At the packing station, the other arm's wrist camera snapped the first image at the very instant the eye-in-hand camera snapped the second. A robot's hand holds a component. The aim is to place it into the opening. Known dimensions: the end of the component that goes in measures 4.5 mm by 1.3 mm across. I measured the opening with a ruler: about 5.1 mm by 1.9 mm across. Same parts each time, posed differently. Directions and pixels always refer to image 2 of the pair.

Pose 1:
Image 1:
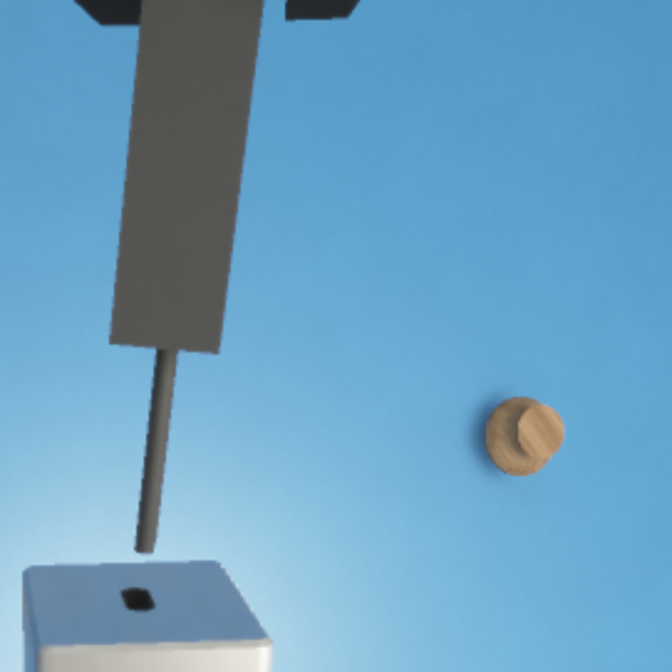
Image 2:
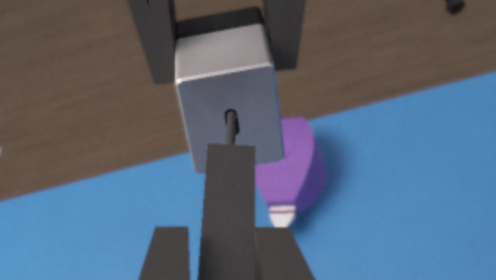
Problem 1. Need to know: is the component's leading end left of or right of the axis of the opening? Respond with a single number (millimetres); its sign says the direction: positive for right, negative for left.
-0.2

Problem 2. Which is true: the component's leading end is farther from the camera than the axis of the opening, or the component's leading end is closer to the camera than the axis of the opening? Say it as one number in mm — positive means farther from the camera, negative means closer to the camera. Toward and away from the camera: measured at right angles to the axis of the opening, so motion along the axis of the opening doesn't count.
-3.0

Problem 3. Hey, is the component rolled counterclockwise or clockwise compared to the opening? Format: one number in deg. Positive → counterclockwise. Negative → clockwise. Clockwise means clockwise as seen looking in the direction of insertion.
-12
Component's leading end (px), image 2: x=231, y=122
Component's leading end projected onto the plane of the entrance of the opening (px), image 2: x=229, y=107
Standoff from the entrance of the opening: 4.7 mm

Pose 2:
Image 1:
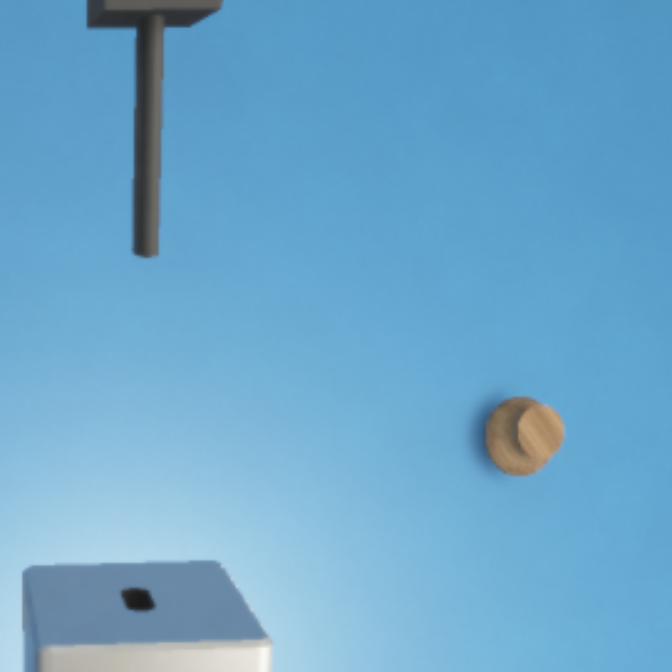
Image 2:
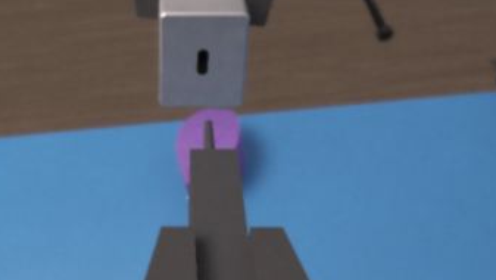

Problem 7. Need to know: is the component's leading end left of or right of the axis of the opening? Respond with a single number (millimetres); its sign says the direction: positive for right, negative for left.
0.0

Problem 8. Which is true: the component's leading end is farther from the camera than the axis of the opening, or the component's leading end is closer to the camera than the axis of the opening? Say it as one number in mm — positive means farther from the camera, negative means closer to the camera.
0.0

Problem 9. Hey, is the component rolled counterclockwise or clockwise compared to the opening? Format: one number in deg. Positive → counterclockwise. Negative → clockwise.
0
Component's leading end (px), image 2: x=208, y=131
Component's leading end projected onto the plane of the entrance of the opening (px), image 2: x=202, y=62
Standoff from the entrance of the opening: 23.4 mm
